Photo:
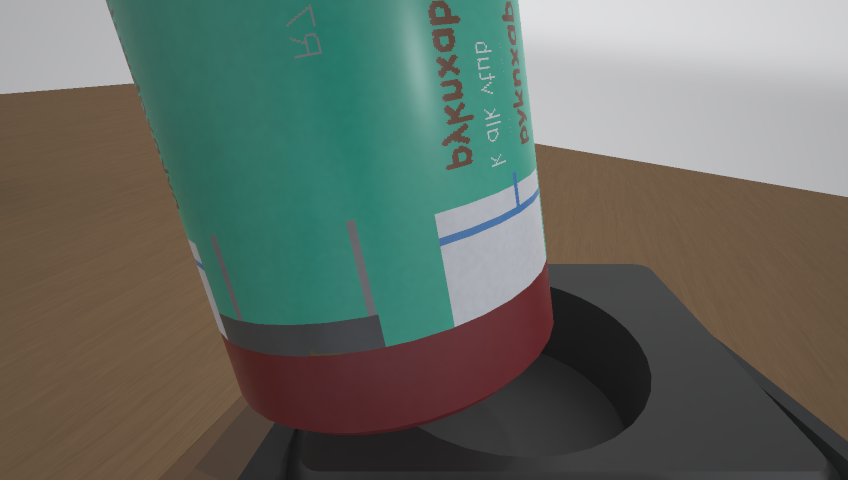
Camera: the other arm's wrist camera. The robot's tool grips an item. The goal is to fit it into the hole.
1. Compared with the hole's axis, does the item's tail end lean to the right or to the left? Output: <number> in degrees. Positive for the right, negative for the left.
-11

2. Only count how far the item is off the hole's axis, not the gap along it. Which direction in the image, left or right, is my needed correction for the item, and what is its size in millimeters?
Right, 17.5 mm

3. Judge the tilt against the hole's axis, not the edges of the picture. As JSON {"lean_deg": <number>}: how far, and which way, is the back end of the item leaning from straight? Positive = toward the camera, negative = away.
{"lean_deg": -6}

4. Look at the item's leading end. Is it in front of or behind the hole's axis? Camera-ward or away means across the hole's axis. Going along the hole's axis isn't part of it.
In front

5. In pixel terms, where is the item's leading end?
x=399, y=337

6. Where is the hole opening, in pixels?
x=503, y=343

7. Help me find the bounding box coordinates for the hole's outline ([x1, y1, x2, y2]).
[366, 278, 651, 455]

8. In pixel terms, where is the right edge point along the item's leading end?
x=538, y=321

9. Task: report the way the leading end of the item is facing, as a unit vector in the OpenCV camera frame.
[0.18, 0.94, 0.29]

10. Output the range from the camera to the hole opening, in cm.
9.3 cm

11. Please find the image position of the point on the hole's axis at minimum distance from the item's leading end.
x=507, y=289

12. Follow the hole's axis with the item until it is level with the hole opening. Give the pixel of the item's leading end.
x=400, y=398
